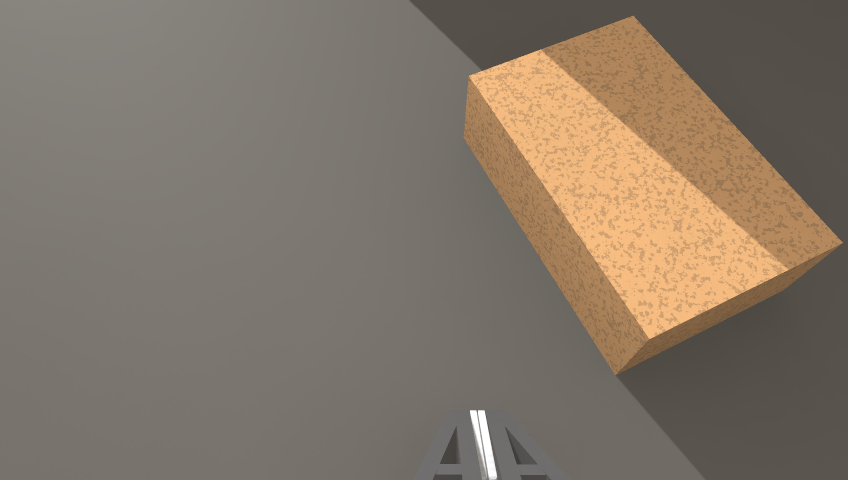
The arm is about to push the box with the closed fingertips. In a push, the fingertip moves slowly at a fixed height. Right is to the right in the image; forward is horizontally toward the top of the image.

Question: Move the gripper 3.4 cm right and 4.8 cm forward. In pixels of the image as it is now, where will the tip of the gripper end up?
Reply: (607, 239)

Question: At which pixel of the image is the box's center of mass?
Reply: (624, 182)

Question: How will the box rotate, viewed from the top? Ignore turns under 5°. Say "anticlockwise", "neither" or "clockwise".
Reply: anticlockwise

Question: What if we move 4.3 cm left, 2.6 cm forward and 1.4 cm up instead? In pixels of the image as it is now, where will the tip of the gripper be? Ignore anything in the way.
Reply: (271, 301)
